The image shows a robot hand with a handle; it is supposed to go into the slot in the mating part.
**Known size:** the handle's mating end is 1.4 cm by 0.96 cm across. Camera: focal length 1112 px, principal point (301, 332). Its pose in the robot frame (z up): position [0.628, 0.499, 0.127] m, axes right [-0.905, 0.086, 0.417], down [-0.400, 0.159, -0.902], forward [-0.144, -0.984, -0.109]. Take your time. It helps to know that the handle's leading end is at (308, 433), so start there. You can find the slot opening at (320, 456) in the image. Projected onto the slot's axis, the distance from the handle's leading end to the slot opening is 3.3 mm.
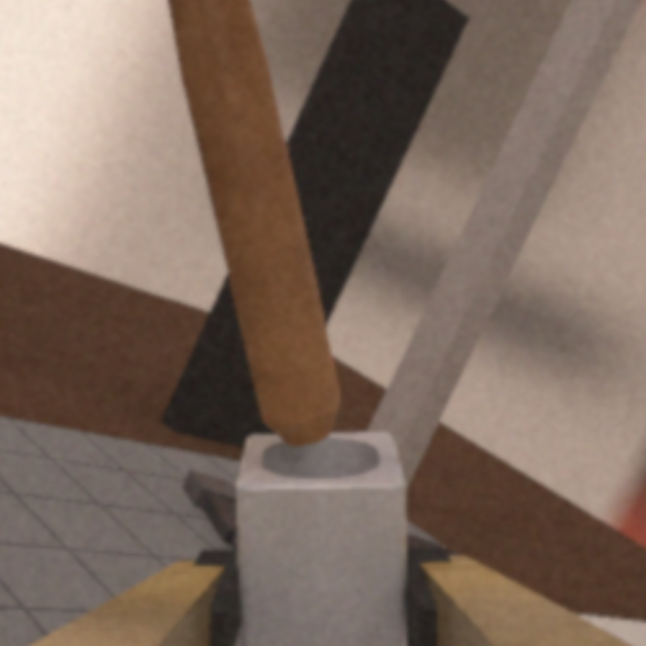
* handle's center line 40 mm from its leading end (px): (234, 112)
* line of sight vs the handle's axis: 71°
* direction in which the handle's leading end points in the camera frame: [0.21, 0.95, 0.24]

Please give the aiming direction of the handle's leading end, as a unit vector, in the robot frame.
[-0.61, -0.07, -0.79]

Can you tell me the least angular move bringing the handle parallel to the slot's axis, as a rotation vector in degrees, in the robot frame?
[4, -12, -2]

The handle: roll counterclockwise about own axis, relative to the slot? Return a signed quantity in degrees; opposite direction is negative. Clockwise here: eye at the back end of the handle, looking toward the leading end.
-3

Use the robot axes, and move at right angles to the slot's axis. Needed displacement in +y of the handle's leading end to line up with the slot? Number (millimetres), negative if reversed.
-1

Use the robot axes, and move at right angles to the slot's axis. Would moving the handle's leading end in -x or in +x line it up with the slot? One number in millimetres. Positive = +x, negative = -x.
-1

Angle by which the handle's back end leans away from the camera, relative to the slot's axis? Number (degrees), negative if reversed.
-5

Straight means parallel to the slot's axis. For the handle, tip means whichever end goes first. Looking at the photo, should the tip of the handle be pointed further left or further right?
It should be pointed further left.
